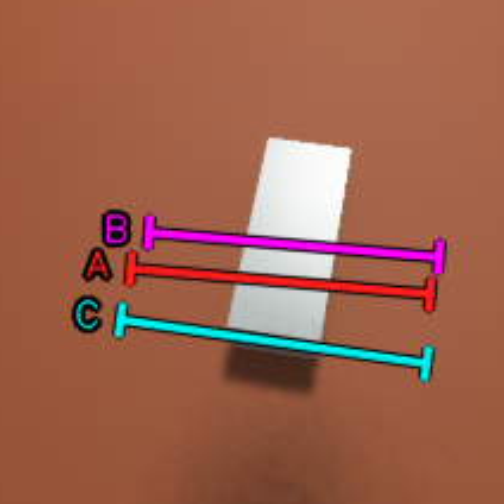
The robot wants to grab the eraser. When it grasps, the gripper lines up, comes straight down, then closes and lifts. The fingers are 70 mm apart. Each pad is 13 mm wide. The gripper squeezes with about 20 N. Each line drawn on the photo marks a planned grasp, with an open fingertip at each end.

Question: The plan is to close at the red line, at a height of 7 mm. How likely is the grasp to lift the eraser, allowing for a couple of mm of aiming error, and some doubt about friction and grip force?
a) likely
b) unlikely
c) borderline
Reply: a
